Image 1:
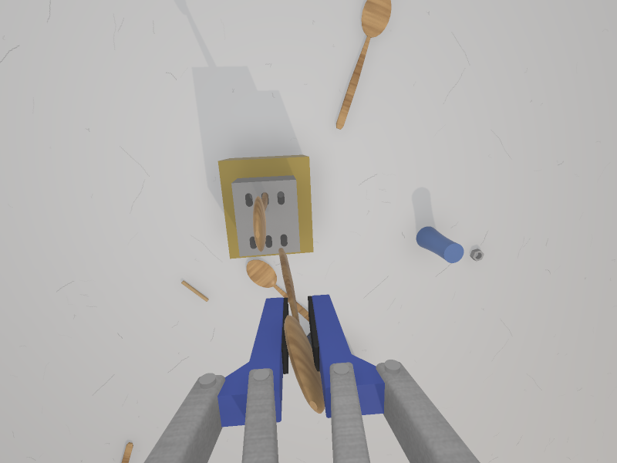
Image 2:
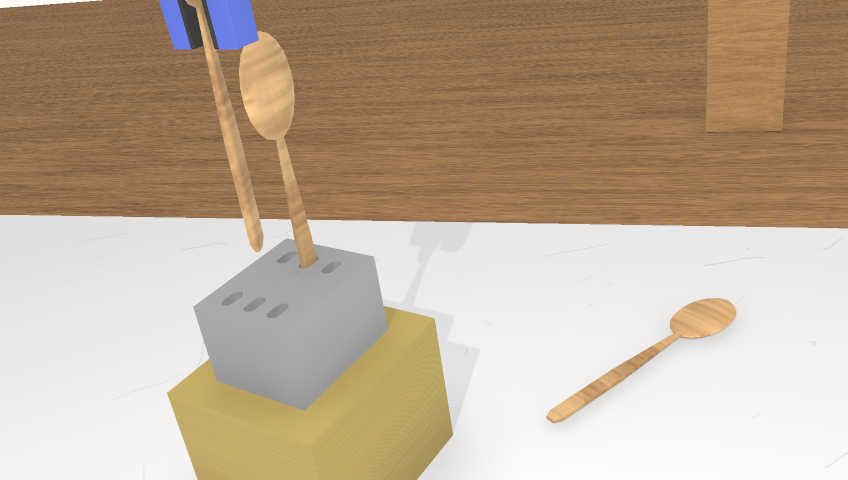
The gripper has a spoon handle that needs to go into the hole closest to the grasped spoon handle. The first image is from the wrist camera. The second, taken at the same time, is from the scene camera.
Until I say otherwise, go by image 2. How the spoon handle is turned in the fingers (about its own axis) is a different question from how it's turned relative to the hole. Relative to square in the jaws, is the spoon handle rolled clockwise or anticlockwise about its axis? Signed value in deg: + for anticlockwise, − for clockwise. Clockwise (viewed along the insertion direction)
24
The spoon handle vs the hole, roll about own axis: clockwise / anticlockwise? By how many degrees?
23 degrees anticlockwise
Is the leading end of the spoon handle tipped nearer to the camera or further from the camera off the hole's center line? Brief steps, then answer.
If it were straight, the spoon handle would be seen about 63° from end-on
It's seen about 60° from end-on
Its tail end leans 63 - 60 = 3° nearer to the camera, so its leading end points further from the camera
Answer: Further
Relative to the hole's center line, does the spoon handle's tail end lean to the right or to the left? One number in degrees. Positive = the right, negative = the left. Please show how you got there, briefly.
Leading end at x=258, y=248
50 mm back along its center line: x=228, y=124
If it were straight, that would be at x=225, y=122
The difference has a component of 2.4 px to the right
At about 2.98 px/mm, that's 2.4 / 2.98 = 0.8 mm
Its tail end leans asin(0.8 / 50) = 1° that way, so its leading end points to the left
Answer: 1
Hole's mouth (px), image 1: x=283, y=240
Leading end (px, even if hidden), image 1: x=282, y=251
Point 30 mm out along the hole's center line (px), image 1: x=285, y=253
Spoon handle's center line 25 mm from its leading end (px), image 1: x=285, y=264
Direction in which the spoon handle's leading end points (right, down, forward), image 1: [-0.16, -0.28, 0.95]
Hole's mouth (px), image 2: x=277, y=310
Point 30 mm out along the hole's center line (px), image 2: x=259, y=242
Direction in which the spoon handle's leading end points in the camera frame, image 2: [0.11, 0.85, 0.52]
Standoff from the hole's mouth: 27.0 mm
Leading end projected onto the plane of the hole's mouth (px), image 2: x=274, y=309
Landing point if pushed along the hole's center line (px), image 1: x=281, y=240
